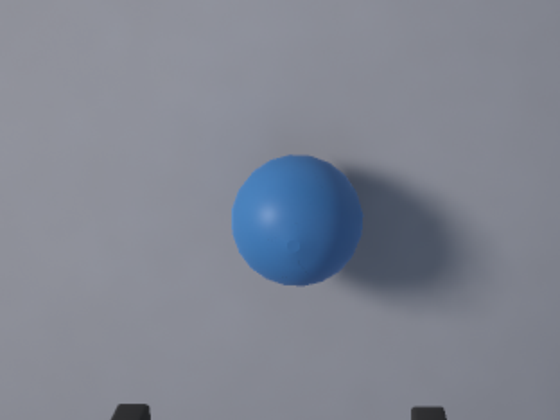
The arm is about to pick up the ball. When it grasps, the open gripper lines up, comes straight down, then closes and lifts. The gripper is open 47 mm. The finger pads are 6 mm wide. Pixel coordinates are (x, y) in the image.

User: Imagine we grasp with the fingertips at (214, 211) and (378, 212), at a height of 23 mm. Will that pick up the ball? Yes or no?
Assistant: Yes
